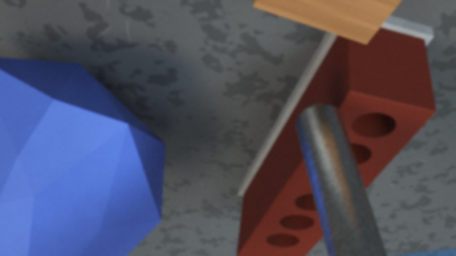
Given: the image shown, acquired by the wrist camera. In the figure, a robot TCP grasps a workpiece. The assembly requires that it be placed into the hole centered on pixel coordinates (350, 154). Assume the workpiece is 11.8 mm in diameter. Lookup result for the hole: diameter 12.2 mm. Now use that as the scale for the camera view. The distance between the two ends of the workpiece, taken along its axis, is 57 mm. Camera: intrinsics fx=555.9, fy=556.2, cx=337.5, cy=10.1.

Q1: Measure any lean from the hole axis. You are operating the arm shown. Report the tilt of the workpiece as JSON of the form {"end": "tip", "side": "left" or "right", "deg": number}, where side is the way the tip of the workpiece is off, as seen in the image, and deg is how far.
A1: {"end": "tip", "side": "left", "deg": 14}
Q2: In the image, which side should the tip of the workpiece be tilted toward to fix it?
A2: Right
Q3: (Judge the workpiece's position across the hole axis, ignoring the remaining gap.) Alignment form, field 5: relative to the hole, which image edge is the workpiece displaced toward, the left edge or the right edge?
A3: Left edge
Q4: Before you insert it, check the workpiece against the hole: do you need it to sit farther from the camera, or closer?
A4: Farther
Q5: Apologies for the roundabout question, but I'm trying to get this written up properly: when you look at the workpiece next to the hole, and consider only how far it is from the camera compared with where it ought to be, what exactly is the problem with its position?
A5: It's too close to the camera
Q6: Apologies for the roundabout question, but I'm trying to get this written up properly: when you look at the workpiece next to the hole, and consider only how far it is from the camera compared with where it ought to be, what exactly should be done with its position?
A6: Move it farther from the camera
